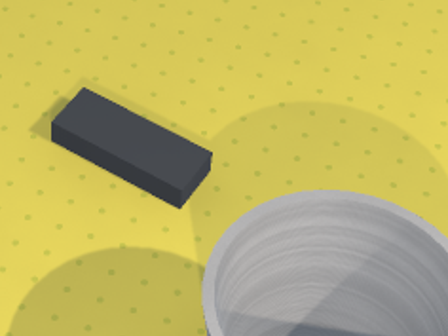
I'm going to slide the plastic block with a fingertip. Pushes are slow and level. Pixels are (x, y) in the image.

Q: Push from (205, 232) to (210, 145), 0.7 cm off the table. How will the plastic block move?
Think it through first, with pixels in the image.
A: In the image, it goes mostly up.
The center of mass is at (130, 146).
The push's line passes right of the center of mass.
Pushing up, right of the center of mass, turns it counterclockwise.
Answer: It slides, and turns counterclockwise by about 35° (seen from above).
